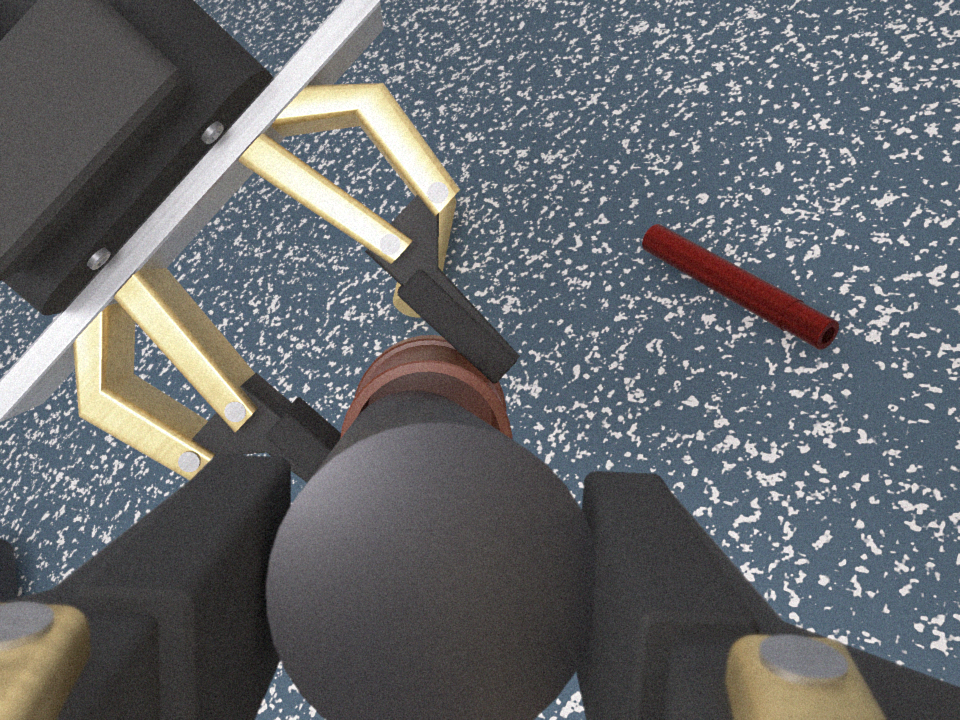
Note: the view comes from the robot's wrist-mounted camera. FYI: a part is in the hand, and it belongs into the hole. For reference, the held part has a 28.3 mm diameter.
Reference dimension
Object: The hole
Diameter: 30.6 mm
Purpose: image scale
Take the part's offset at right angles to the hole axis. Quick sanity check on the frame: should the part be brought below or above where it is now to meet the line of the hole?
Above

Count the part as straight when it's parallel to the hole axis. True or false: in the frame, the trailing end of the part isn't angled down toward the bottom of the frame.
True

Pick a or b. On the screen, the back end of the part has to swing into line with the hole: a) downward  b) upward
a

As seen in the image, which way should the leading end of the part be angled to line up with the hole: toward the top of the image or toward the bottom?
top

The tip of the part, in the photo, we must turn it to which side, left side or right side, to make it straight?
right

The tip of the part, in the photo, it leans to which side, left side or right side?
left

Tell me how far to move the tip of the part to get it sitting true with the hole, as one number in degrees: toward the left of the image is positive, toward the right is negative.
-3°

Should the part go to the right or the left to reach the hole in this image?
The right
